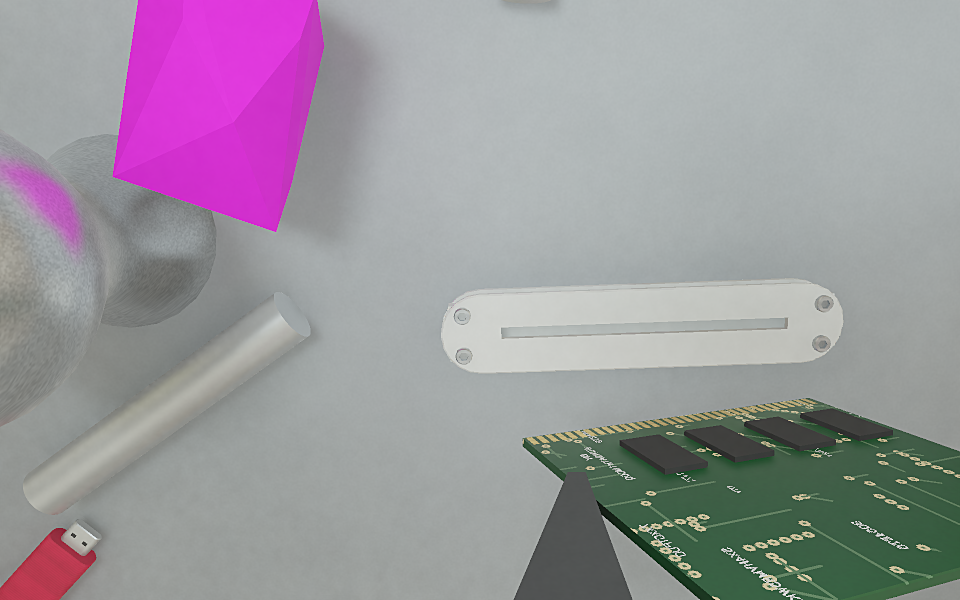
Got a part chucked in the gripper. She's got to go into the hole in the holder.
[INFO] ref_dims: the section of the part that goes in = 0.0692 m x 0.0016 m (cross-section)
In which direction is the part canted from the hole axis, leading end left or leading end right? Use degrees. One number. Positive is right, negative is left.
-19.9
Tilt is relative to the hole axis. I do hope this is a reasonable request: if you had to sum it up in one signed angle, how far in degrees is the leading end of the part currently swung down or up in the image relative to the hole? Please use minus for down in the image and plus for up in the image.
-2.7°
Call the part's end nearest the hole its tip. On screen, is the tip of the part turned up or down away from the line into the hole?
down
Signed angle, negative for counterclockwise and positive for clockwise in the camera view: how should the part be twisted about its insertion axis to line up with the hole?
-2.0°
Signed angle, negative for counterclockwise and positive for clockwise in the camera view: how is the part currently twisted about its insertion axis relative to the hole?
2.0°
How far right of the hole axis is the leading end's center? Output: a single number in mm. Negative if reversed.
0.0
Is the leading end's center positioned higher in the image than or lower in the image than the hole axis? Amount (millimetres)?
Lower, 11.6 mm
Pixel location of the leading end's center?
(676, 419)
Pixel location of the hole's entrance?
(644, 328)
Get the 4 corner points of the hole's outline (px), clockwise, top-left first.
(501, 327), (787, 317), (786, 329), (502, 338)
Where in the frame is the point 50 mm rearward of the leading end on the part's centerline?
(897, 531)
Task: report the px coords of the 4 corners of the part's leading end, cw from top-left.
(528, 436), (803, 398), (802, 405), (528, 444)
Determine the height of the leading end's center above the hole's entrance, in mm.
30.8 mm
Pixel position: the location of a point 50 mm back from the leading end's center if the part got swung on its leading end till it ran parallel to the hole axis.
(781, 559)
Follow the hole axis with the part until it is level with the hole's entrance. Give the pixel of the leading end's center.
(642, 373)
